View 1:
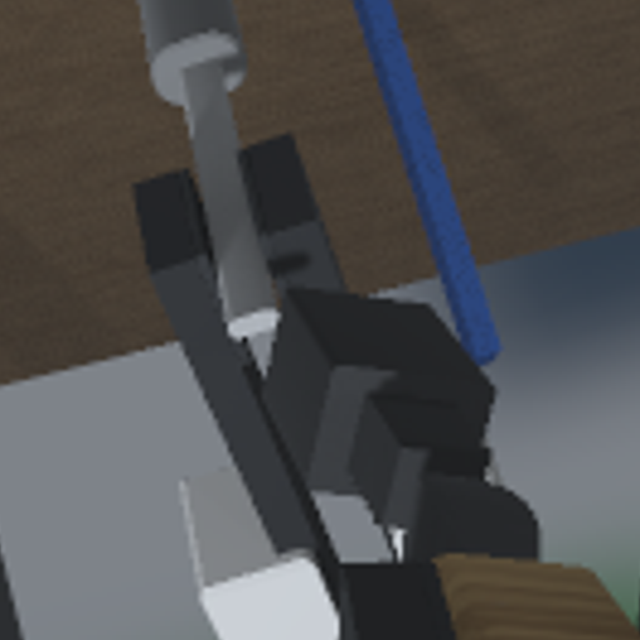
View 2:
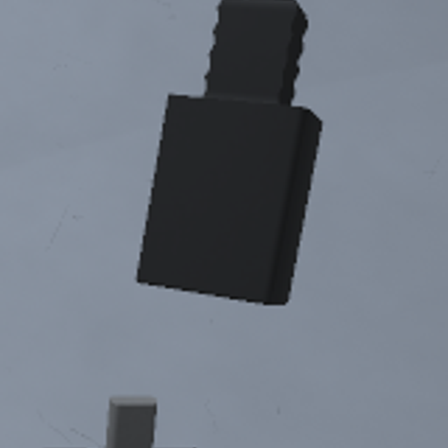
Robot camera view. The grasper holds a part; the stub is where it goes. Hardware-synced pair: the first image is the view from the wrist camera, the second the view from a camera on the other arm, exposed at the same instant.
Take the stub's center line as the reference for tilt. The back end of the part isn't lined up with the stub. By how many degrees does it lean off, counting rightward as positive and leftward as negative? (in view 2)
+4°

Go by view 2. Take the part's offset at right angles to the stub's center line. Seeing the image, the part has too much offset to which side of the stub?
The right

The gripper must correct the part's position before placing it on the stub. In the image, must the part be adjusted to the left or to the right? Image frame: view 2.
To the left

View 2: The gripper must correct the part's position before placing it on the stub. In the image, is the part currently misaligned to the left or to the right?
To the right

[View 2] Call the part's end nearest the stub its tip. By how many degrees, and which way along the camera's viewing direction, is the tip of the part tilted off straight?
16° toward the camera

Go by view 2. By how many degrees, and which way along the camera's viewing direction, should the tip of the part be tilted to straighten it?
16° away from the camera

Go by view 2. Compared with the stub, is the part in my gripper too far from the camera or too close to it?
It's too far from the camera.

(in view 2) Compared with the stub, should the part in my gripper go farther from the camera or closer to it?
It should go closer to the camera.
